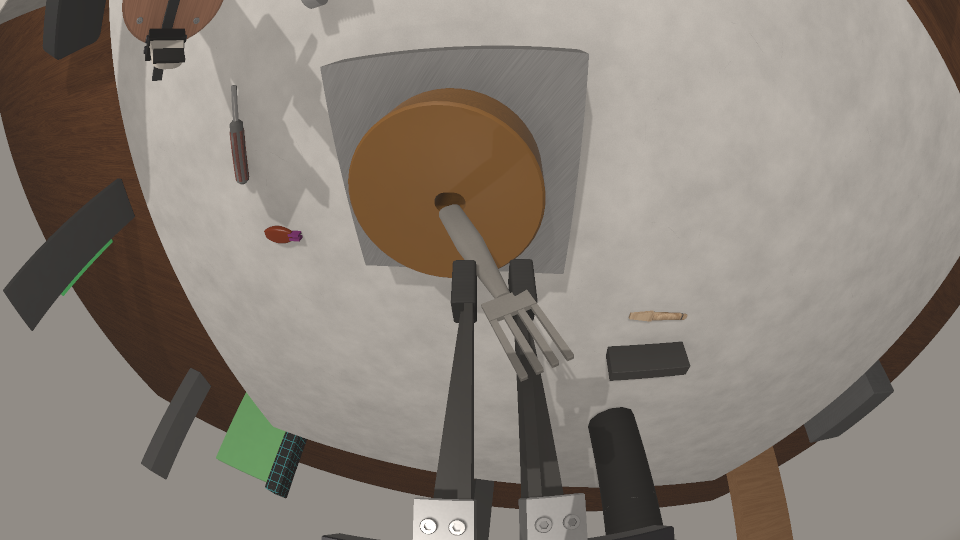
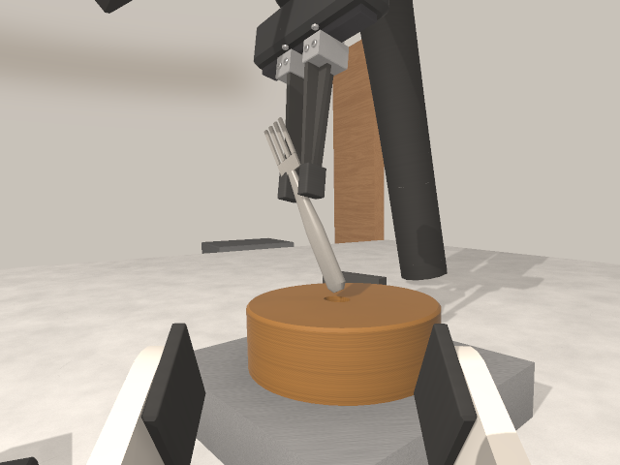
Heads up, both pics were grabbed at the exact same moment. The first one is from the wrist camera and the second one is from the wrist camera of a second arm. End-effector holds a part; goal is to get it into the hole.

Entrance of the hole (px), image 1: (449, 203)
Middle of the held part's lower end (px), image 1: (448, 210)
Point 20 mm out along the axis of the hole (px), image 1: (443, 220)
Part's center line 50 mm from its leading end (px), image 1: (473, 250)
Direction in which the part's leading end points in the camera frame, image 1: [-0.31, -0.52, 0.79]
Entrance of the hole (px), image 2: (337, 299)
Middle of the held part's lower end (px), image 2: (338, 290)
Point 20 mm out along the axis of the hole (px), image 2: (336, 269)
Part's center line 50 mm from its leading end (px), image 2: (311, 222)
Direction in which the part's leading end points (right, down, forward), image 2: [0.36, 0.92, -0.15]
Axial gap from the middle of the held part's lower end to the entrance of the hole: 5 mm
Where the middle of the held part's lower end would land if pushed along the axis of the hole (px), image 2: (338, 298)
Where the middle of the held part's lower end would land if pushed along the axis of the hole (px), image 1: (450, 205)

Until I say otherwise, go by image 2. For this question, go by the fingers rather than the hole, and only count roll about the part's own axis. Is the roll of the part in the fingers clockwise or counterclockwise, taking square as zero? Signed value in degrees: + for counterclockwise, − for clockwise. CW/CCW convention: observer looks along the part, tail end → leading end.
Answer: +10

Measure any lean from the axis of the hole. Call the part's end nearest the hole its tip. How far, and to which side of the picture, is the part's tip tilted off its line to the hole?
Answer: 21° to the right

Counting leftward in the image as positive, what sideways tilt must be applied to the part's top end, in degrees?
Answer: -21°

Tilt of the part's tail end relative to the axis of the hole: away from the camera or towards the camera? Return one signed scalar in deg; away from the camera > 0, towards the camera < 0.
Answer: +14

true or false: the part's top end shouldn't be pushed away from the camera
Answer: true

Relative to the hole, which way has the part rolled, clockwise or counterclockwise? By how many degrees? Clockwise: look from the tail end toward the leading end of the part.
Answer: Counterclockwise, 9 degrees
